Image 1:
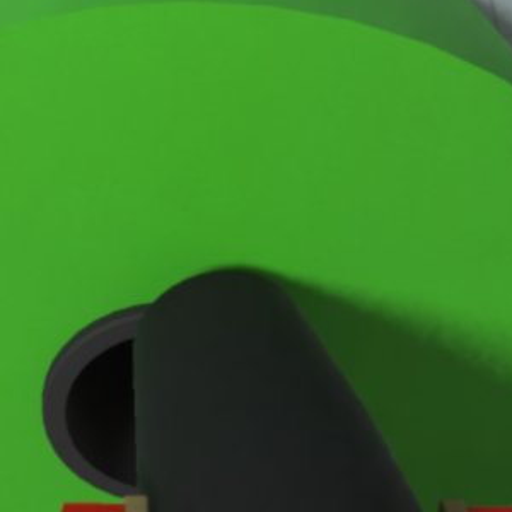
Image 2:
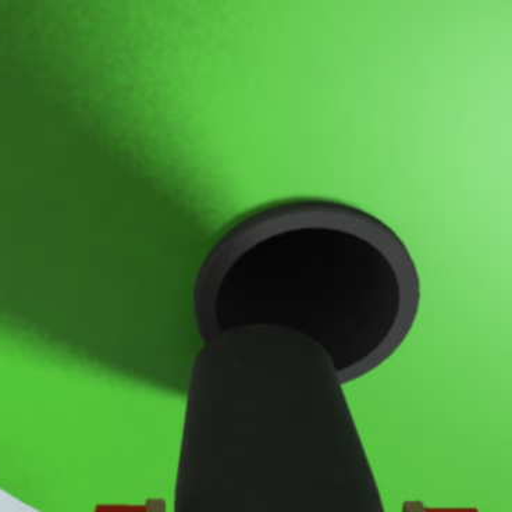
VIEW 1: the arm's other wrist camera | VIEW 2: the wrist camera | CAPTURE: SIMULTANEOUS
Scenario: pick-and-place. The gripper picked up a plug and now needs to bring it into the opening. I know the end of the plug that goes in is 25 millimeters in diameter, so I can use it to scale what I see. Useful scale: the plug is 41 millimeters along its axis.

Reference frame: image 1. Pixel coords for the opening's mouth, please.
(168, 414)
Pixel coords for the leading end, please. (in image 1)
(220, 345)
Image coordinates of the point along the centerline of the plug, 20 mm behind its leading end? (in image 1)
(260, 470)
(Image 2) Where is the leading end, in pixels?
(262, 378)
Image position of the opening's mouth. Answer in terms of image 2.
(306, 305)
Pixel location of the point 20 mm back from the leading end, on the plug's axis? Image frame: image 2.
(274, 497)
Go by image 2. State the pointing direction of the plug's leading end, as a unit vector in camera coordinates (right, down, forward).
[0.10, -0.46, 0.88]
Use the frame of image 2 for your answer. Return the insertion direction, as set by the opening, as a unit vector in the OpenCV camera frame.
[0.02, -0.40, 0.92]
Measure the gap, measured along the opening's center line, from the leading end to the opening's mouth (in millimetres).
1 mm
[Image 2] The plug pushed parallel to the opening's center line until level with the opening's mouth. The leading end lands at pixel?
(260, 373)
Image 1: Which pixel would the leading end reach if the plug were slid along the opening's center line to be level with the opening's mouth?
(218, 338)
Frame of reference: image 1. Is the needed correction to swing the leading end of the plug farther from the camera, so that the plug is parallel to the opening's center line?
no
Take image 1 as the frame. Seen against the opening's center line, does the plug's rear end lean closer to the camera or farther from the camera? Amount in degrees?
closer, 3.2°
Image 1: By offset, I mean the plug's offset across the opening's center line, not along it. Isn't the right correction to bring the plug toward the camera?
No
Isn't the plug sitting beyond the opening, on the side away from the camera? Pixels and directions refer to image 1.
No
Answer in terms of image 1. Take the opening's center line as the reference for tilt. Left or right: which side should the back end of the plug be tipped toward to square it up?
Left
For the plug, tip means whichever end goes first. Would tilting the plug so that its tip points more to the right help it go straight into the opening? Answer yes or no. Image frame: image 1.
yes
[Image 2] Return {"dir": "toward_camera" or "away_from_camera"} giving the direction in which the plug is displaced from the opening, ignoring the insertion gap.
{"dir": "away_from_camera"}
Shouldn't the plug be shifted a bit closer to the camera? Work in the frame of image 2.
Yes
